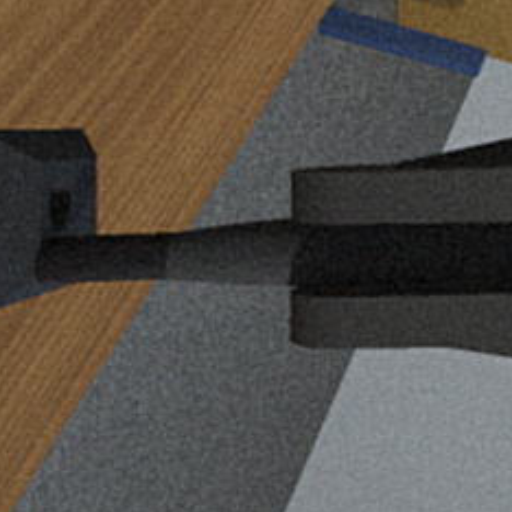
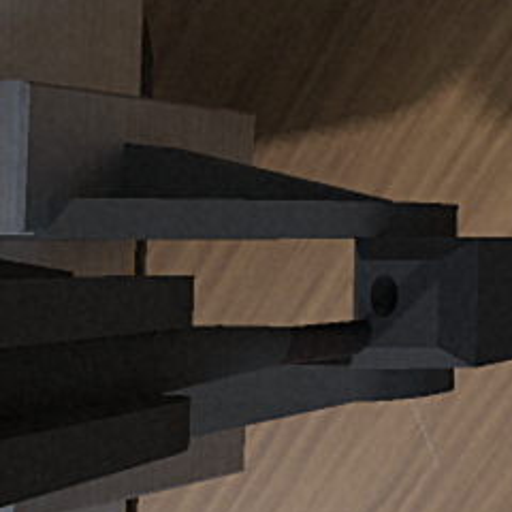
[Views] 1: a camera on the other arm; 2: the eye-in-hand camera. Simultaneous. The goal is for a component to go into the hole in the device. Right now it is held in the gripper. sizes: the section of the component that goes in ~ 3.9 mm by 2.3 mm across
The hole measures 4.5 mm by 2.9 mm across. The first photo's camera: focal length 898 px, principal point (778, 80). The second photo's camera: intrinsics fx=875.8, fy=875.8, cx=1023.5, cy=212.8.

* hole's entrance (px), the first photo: (59, 204)
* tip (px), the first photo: (45, 260)
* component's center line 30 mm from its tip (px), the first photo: (436, 245)
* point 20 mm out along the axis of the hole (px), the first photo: (320, 198)
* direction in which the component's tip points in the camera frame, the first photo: [-0.99, 0.01, -0.14]
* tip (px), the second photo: (359, 337)
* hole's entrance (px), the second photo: (384, 296)
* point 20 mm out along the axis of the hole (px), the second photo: (203, 310)
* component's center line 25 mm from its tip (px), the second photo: (91, 369)
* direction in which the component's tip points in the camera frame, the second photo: [0.04, 0.05, 1.00]
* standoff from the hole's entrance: 0.2 mm
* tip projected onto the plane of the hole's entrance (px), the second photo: (361, 336)
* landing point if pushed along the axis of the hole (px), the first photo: (42, 260)
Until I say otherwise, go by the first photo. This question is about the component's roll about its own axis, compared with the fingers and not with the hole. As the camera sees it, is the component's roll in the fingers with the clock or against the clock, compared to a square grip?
with the clock
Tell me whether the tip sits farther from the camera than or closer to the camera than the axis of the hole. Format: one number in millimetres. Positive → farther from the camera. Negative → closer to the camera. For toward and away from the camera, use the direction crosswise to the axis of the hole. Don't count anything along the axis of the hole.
-1.7
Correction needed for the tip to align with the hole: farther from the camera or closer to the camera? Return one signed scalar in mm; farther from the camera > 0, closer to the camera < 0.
+1.7
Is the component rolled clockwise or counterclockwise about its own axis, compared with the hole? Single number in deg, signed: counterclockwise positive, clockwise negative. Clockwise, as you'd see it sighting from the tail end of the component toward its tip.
-26
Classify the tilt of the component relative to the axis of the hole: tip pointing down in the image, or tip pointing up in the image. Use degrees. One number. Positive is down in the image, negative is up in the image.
0
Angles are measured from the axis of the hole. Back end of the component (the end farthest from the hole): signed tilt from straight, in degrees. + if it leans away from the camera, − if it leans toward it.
-3°
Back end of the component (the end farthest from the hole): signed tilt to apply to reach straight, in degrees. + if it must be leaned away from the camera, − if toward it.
3°
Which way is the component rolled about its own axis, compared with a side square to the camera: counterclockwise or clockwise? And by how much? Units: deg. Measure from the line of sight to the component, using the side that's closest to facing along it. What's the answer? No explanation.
clockwise, 18°
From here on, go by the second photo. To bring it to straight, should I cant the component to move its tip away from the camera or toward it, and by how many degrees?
Tip away from the camera, 3°
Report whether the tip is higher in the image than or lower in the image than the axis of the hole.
lower
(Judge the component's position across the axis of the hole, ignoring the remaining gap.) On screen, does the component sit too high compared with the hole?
No
